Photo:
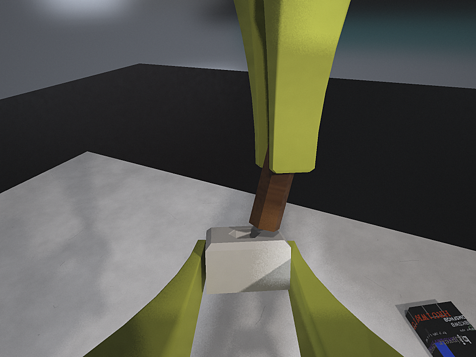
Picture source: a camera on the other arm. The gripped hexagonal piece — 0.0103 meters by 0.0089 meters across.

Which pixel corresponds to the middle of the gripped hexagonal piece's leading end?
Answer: (264, 225)

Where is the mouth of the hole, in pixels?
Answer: (244, 233)

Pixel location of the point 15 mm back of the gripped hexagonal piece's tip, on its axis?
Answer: (275, 181)

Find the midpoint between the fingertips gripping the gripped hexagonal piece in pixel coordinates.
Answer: (283, 169)

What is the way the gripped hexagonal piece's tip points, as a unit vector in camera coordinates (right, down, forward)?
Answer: [-0.23, 0.96, 0.15]

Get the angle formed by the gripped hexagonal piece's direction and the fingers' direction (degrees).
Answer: 13.1°

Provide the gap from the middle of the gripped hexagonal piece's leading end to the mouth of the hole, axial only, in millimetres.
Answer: 3.6 mm

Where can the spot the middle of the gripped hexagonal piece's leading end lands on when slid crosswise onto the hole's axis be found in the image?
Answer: (244, 222)

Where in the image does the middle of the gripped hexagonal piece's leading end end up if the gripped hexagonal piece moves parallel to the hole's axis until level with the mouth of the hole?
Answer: (264, 236)

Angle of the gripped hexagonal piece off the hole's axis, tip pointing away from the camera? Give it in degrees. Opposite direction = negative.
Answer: -1.6

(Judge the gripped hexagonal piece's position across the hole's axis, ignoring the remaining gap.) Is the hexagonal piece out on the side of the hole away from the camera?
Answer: No

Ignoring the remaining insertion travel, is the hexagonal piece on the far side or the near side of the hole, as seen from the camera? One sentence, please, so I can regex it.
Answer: It is on the near side.

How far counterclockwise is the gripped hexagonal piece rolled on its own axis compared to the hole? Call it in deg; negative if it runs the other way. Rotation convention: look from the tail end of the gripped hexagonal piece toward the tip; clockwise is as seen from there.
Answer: -2.4

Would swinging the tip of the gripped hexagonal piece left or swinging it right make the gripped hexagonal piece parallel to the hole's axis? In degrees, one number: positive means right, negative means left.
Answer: 14.0

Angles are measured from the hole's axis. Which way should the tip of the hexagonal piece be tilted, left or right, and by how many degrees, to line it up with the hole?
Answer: Right, 14.0 degrees

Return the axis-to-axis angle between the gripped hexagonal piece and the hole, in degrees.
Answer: 14.0°
